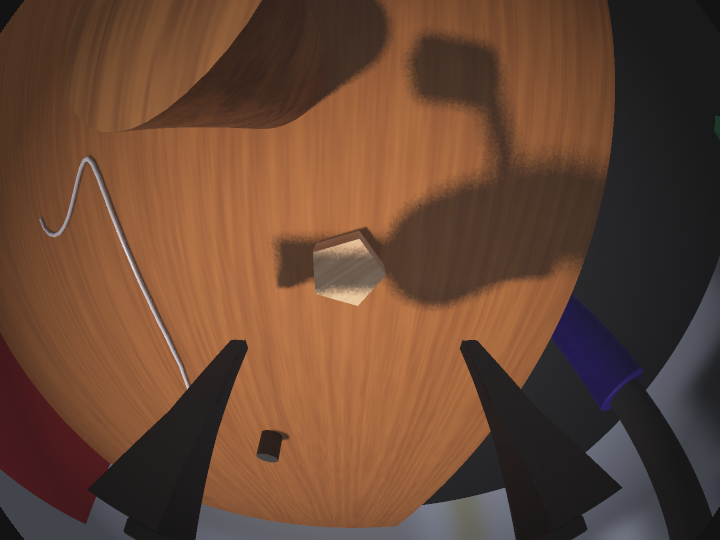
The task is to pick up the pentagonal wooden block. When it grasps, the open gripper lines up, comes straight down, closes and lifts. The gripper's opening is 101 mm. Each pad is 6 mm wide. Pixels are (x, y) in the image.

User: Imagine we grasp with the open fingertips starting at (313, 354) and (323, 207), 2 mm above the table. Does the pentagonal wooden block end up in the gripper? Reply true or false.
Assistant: false
